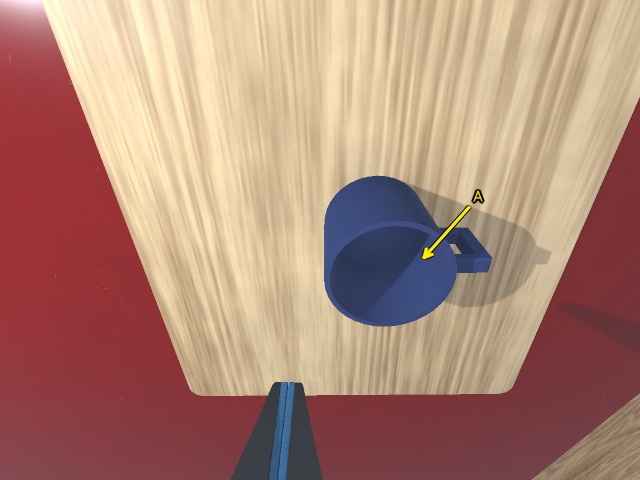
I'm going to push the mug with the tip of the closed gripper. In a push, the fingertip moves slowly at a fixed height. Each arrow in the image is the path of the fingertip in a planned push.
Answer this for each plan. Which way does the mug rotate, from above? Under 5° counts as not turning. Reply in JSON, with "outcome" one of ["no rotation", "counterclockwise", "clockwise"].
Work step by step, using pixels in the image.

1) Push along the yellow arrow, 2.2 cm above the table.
Center of mass: (386, 242)
Path: (469, 207) to (424, 257)
Looking along the push, its line passes 3.9 cm left of the center of mass.
Pushing on the left turns it clockwise.
Answer: {"outcome": "clockwise"}
